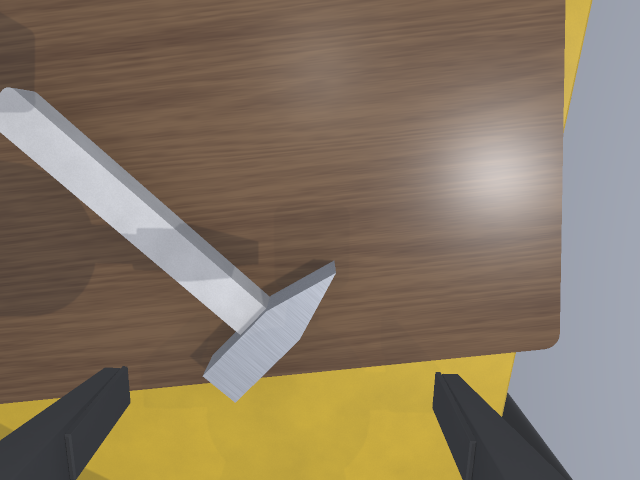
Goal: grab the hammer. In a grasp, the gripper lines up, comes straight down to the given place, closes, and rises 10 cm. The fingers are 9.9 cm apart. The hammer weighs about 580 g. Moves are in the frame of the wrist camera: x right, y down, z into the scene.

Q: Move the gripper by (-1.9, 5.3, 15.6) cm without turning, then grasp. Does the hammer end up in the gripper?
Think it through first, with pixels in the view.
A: Open fingertips: (200, 386) and (346, 389)
Their height above the table: 1.4 cm
Way in: clear.
The fingers overlap it by 1.4 cm from their tips.
They meet a corner or a slope.
That's too steep for friction to hold.
Answer: No
